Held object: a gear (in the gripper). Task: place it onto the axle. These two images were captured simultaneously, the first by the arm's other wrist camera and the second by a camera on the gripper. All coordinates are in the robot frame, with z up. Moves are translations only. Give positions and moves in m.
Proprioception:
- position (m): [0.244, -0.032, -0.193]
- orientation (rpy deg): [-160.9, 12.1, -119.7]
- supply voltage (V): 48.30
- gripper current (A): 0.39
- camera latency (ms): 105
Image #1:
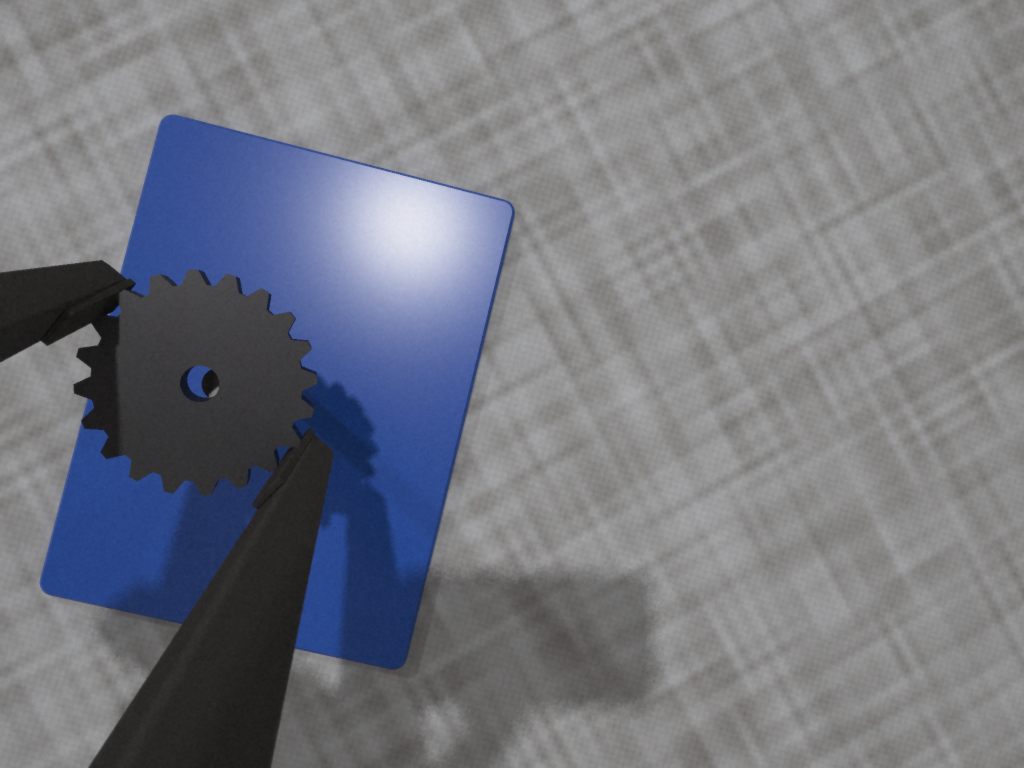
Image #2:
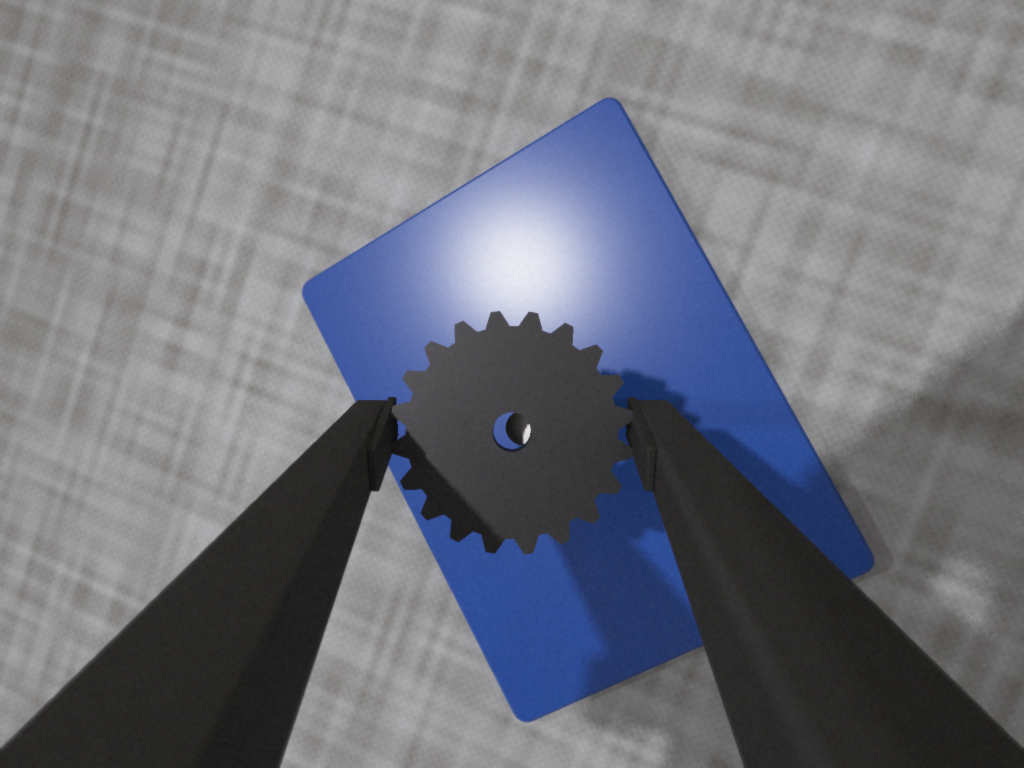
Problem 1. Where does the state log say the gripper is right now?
[0.244, -0.032, -0.193]
